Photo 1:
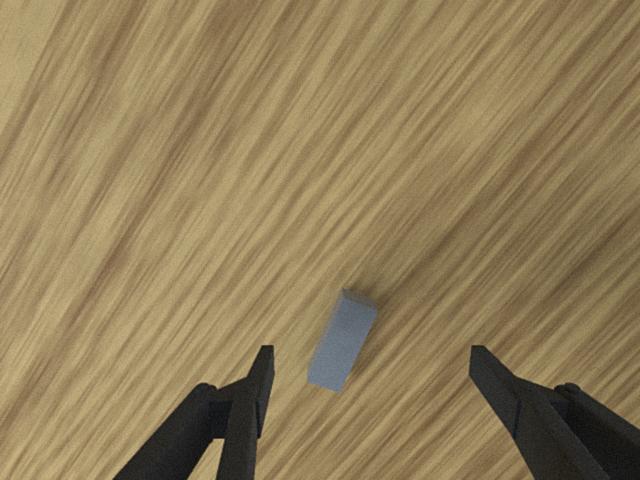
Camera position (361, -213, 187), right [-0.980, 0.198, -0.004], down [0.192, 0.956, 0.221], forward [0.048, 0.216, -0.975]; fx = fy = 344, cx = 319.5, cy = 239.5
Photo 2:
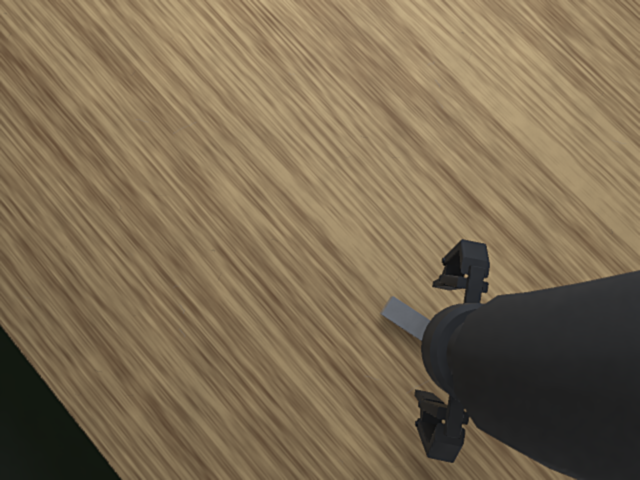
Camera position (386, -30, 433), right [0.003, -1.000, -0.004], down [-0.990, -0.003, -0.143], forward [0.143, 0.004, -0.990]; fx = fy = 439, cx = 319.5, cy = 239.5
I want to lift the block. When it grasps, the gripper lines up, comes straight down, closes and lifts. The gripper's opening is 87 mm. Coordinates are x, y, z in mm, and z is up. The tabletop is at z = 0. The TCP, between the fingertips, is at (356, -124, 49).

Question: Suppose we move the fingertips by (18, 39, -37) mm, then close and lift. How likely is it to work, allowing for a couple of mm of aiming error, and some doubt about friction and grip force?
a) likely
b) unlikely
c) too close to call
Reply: c

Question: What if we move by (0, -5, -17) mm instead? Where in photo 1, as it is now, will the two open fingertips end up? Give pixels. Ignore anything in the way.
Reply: (276, 332) and (454, 332)

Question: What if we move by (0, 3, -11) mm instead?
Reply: (279, 353) and (461, 353)
